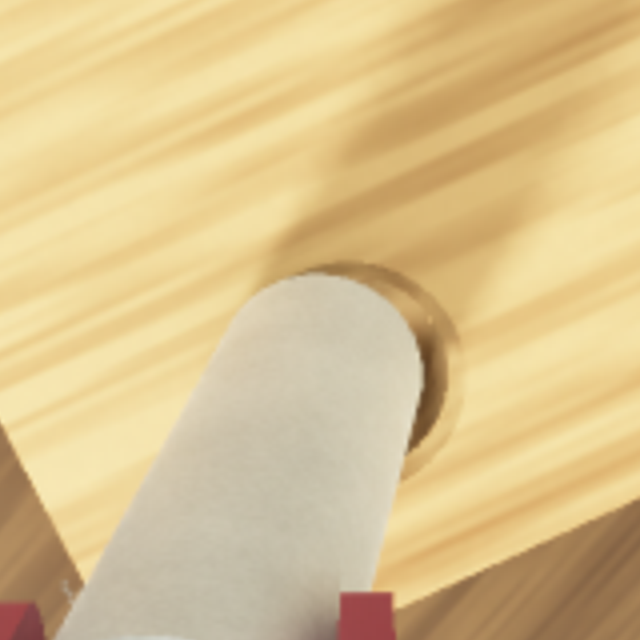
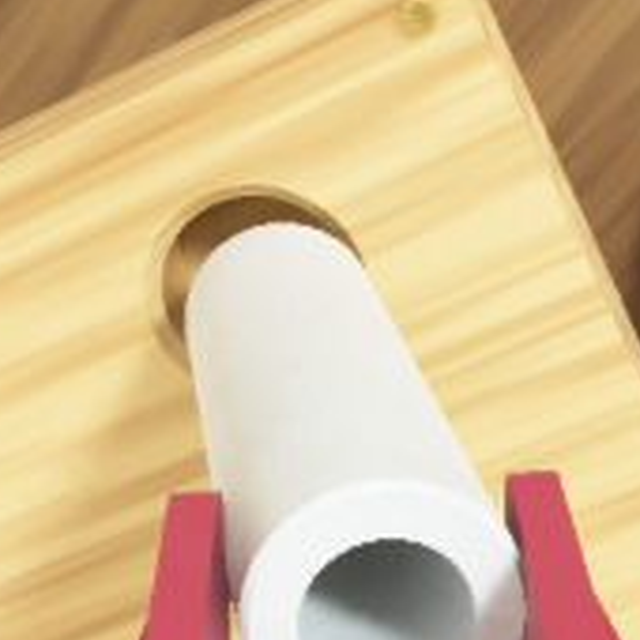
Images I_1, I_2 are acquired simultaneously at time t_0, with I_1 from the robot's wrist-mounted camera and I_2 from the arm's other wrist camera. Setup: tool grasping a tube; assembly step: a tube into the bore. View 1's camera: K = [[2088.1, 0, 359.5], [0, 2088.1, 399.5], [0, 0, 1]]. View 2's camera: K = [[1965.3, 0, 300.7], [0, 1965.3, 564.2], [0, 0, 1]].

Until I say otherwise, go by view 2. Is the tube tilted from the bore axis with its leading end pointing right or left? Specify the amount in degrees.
8° left
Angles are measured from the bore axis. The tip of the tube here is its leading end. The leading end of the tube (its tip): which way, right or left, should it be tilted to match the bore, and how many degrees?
Right, 8°
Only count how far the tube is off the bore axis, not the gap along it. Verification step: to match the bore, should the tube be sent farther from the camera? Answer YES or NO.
NO
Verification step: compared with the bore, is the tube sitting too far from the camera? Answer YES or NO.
YES
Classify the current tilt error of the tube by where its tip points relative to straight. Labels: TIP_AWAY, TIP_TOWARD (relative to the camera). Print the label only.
TIP_AWAY
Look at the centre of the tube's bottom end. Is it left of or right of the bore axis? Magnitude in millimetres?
3.5 mm right
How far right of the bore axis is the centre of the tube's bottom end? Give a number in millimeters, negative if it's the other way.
3.5
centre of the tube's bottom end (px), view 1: x=320, y=372
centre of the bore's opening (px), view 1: x=347, y=380
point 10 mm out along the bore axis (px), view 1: x=353, y=401
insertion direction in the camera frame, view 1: [-0.07, -0.23, 0.97]
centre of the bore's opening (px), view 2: x=256, y=294
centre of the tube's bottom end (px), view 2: x=281, y=318
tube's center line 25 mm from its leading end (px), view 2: x=302, y=380
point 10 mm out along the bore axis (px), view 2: x=247, y=326
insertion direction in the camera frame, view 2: [0.07, -0.48, 0.88]
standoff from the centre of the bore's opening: 3.3 mm
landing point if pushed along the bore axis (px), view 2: x=283, y=308
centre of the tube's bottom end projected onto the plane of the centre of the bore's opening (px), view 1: x=319, y=365
